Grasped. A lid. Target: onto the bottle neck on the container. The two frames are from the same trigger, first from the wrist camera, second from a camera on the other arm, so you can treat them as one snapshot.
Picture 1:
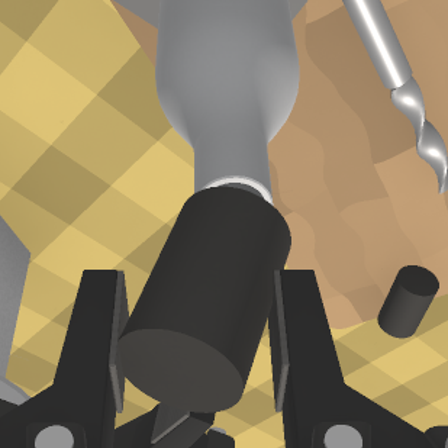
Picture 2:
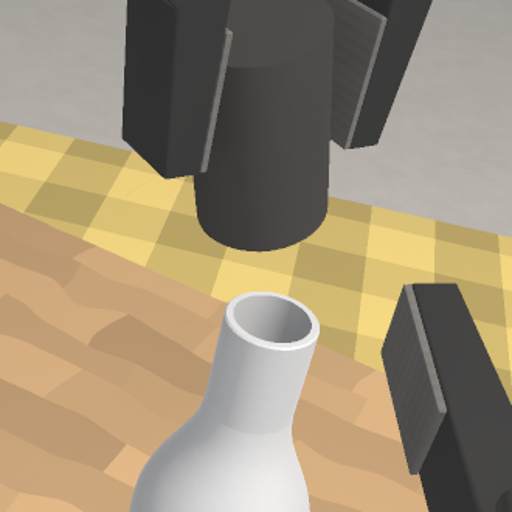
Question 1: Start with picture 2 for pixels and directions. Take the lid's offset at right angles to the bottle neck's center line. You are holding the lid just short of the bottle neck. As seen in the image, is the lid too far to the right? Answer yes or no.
No
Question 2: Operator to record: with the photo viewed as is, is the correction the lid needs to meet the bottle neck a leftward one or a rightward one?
Rightward
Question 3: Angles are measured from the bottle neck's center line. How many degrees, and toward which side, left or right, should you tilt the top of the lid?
12 degrees, right
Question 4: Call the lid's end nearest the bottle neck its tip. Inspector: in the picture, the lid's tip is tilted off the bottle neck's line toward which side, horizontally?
Right
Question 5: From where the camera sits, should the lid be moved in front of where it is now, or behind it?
in front
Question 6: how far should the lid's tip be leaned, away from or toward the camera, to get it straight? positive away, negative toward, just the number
-13°
